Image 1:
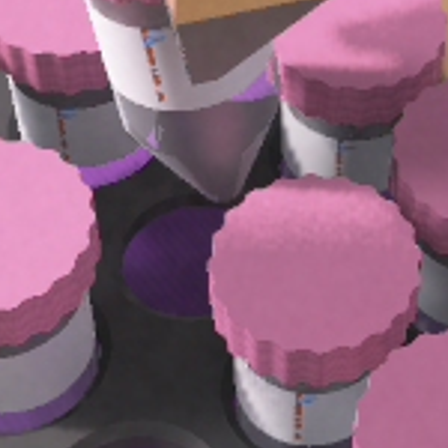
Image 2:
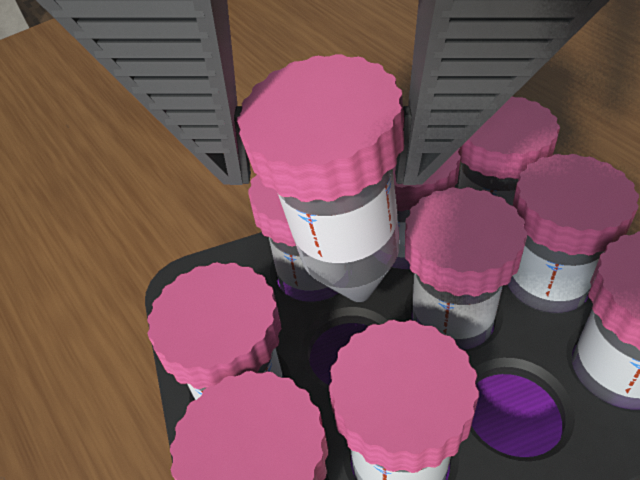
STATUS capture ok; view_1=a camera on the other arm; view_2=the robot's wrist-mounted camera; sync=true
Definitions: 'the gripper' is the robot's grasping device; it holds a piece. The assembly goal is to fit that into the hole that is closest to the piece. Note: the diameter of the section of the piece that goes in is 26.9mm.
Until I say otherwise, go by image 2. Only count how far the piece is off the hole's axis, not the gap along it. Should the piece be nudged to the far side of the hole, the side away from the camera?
No

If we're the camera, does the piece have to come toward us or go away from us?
toward us

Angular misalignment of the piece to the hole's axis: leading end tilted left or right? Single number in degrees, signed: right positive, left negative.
5

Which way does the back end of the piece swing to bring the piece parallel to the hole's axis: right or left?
right

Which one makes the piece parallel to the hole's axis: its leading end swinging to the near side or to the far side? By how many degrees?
6° to the near side

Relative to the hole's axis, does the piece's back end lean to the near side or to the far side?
near side
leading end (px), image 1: (223, 187)
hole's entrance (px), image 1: (194, 246)
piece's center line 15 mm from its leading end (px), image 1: (209, 132)
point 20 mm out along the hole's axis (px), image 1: (189, 184)
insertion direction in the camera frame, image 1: [-0.10, 0.67, 0.73]
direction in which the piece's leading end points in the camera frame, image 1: [0.03, 0.71, 0.71]
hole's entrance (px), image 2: (350, 347)
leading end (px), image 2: (359, 292)
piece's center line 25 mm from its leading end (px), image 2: (348, 243)
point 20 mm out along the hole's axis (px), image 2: (347, 311)
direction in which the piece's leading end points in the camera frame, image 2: [0.17, 0.60, 0.78]
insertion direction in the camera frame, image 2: [0.08, 0.69, 0.72]
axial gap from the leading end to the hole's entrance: 22 mm
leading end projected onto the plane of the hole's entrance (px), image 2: (362, 333)
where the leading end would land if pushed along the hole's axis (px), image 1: (226, 256)
